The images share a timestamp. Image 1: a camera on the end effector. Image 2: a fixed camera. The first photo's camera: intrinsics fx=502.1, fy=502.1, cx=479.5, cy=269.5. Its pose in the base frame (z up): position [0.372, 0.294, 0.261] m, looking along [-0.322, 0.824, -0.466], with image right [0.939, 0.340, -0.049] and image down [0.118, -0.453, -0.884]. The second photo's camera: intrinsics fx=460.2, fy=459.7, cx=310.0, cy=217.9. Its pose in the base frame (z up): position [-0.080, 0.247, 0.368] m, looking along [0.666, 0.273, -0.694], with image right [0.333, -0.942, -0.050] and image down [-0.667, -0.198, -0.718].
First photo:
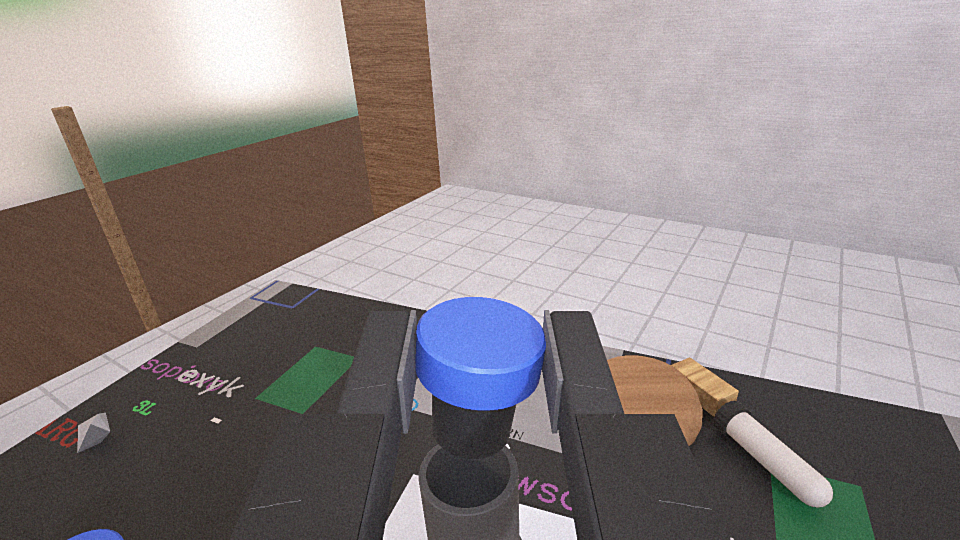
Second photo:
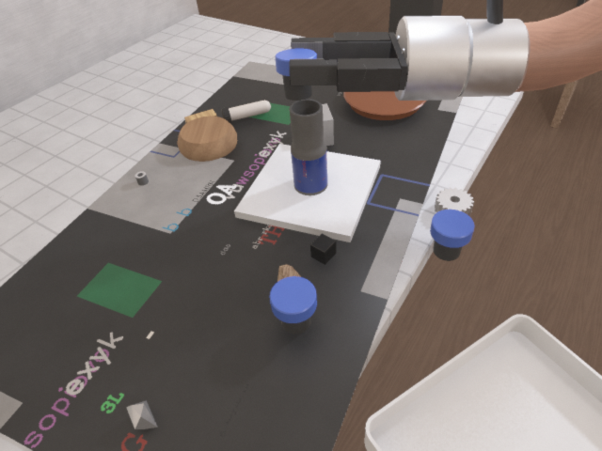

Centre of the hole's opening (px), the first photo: [468, 470]
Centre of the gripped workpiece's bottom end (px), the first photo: [470, 427]
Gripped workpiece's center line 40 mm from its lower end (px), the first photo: [481, 334]
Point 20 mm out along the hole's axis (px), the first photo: [464, 428]
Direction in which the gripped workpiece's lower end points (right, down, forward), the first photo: [-0.09, 0.88, 0.47]
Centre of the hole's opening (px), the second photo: [305, 107]
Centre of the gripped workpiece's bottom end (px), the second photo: [298, 95]
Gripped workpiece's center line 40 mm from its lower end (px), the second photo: [295, 56]
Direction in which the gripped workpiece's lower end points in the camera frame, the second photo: [0.05, 0.81, 0.59]
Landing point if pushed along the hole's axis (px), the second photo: [299, 106]
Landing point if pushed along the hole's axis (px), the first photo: [473, 454]

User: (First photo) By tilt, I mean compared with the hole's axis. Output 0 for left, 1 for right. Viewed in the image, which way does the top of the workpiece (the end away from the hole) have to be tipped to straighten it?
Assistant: 0

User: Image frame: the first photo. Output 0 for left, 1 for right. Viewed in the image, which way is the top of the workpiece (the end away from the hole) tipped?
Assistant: 1

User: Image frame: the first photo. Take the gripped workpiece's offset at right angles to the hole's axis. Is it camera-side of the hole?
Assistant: No.

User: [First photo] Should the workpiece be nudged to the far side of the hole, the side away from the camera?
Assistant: No
